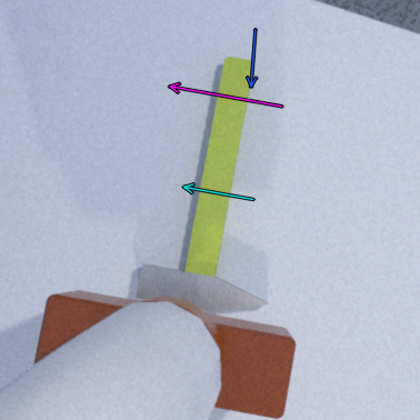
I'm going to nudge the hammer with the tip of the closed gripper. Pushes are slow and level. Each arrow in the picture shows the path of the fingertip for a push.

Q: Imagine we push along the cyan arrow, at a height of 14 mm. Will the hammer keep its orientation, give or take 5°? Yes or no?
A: No

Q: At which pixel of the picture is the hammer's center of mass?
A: (195, 276)

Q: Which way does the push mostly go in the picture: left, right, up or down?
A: left
